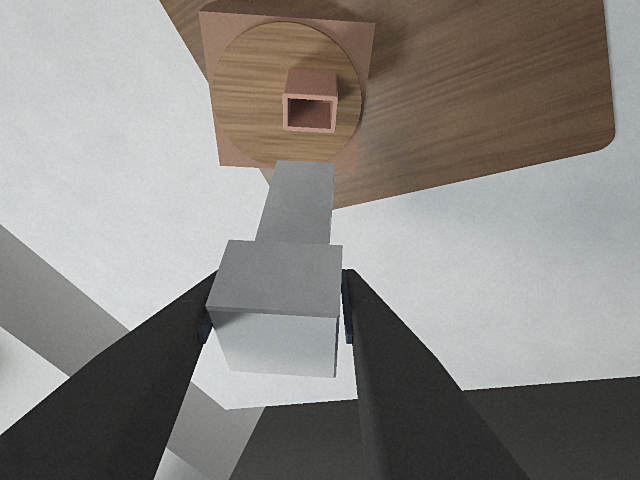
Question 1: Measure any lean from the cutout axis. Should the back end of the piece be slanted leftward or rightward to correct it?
It should be slanted rightward.
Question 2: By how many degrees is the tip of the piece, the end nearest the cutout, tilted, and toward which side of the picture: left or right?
4° to the right
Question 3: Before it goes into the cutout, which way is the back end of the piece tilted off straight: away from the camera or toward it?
The back end is tilted 2° away from the camera.
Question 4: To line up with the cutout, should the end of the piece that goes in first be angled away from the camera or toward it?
away
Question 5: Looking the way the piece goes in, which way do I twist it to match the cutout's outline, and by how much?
Clockwise, 3°
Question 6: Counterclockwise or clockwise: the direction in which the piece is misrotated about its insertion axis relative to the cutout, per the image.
counterclockwise
